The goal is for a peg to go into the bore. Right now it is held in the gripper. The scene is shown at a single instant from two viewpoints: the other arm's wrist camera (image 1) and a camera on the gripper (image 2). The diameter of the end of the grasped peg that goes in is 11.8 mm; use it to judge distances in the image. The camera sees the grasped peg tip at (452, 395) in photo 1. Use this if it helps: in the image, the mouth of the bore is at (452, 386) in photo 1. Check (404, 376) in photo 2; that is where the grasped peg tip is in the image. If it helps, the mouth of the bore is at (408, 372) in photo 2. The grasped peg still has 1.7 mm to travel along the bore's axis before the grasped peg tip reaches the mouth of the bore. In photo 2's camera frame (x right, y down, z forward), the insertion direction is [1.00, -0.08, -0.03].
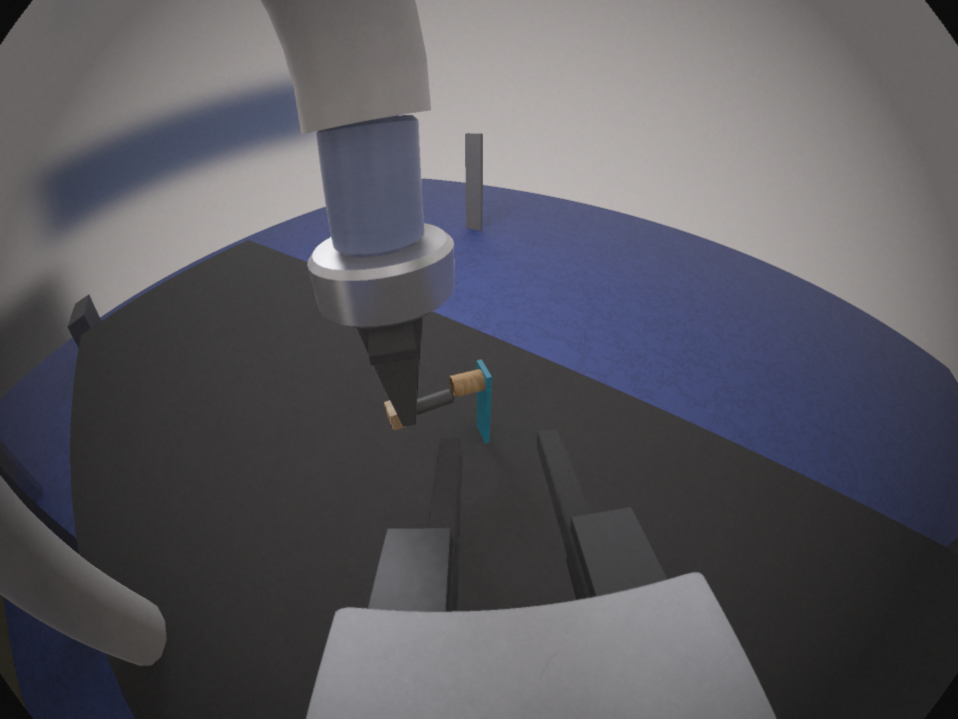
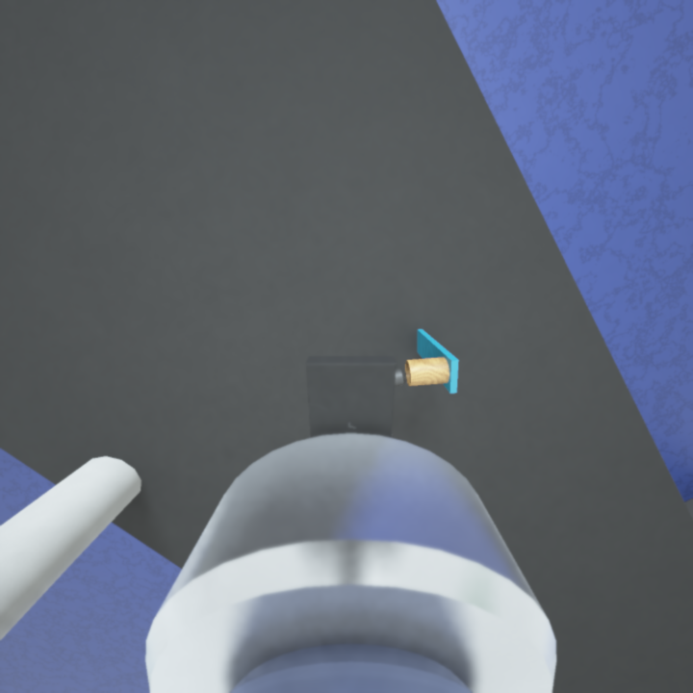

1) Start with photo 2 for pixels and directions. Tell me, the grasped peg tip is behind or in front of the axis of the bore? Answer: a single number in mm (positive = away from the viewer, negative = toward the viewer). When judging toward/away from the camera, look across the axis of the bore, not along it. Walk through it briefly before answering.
Photo 2: tip at (404, 376), bore at (408, 372)
Photo 1: tip at (452, 395), bore at (452, 386)
Let g be the gap along the axis, d the offset away from photo 2's camera, and s the offset downward in photo 2
s ≈ 2.0 mm
In photo 2 it looks 2.8 mm out along the axis: 0.98 g + 0.19 d = 2.8
In photo 1 it looks 6.3 mm across the axis (down is positive): 0.95 d + 0.33 s = 6.3
Solving: g = 1.7 mm, d = 5.9 mm
Answer: +5.9
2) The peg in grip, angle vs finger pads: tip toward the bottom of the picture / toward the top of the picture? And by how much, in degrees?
Can't tell exactly from this view: probably between 48° up and 7° up. A closer look or another angle would help.
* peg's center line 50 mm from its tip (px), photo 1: (392, 415)
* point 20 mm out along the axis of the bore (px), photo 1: (428, 392)
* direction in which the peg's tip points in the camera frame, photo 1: [0.89, -0.29, 0.35]
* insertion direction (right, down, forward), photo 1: [0.94, -0.21, 0.27]
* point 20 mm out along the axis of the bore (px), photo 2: (378, 375)
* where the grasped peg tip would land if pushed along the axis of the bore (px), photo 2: (406, 375)
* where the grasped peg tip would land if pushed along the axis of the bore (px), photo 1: (454, 394)
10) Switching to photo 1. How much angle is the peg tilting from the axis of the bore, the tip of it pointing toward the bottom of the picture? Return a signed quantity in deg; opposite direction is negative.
-5
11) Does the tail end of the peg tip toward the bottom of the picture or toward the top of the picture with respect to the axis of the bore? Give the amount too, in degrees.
down, 5°
